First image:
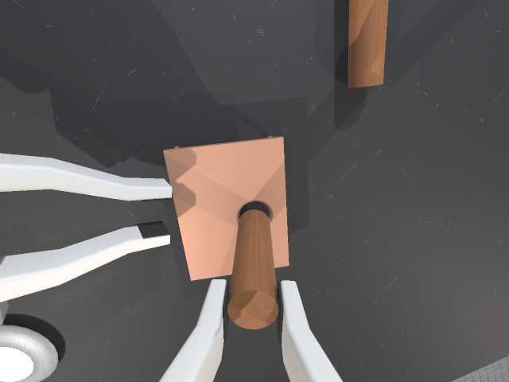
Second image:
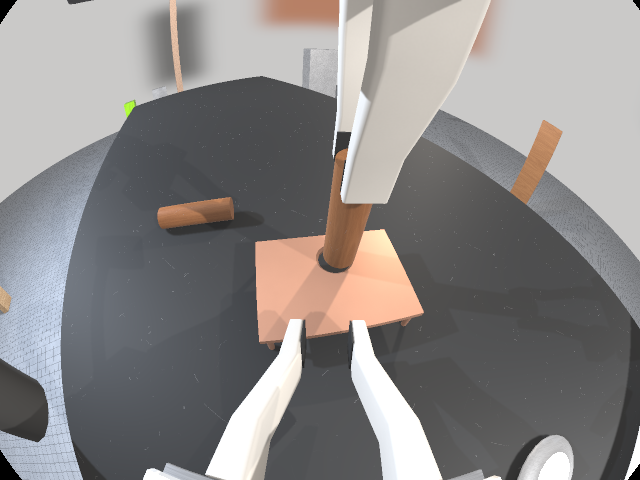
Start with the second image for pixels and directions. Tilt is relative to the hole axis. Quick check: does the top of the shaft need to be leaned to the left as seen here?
Yes.
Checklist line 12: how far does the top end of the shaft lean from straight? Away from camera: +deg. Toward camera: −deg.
-8°
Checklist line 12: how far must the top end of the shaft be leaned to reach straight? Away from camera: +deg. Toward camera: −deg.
8°
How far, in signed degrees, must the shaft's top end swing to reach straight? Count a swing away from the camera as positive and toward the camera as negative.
+8°
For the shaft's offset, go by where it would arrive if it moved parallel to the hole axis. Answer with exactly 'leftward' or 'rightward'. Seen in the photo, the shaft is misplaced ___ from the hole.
rightward
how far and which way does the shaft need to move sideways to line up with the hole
3 mm left
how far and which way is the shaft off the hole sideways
3 mm right
